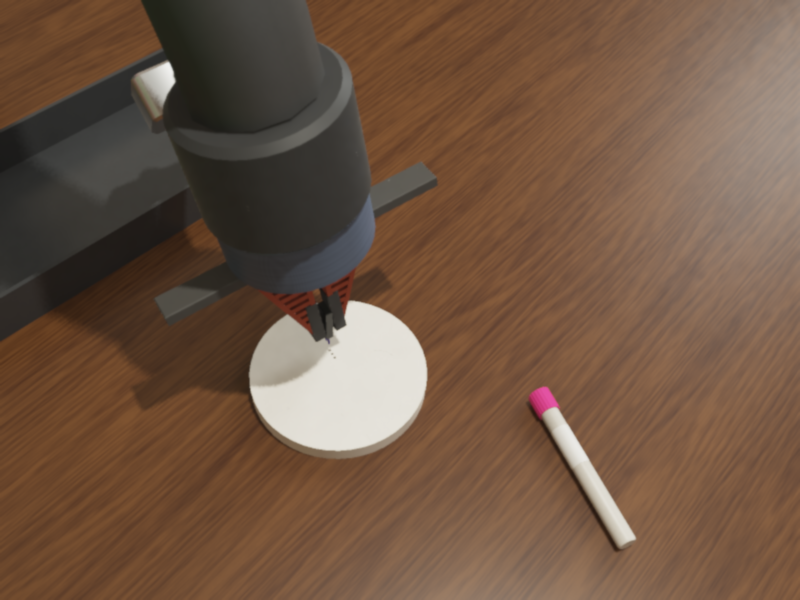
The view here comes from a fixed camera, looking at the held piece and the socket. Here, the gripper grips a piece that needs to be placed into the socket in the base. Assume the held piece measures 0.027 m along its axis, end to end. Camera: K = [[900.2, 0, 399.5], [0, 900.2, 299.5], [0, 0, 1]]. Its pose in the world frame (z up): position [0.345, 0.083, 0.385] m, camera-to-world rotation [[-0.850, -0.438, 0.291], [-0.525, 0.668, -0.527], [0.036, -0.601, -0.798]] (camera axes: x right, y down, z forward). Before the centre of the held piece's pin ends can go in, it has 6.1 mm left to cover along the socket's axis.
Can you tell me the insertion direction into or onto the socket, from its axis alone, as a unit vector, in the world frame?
[0.00, 0.00, -1.00]
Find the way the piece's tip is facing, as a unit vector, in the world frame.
[0.00, 0.00, -1.00]
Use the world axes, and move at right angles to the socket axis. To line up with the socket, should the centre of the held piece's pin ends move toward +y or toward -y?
+y
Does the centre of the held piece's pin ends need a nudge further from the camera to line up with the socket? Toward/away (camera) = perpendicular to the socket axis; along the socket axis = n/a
no
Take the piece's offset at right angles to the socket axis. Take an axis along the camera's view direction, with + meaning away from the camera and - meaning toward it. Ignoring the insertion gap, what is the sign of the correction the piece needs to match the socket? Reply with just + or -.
-
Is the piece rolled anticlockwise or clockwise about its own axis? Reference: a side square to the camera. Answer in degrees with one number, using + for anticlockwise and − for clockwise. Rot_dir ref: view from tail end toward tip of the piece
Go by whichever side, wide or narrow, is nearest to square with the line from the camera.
+27
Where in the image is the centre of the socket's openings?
(332, 353)
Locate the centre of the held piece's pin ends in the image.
(326, 340)
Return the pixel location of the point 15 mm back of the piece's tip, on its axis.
(325, 322)
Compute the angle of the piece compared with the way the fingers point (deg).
9
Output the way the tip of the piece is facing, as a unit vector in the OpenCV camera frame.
[-0.04, 0.60, 0.80]
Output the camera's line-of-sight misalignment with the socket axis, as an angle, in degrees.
34
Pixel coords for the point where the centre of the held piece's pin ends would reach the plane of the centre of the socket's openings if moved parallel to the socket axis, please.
(326, 346)
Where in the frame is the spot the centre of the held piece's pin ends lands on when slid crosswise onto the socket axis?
(331, 347)
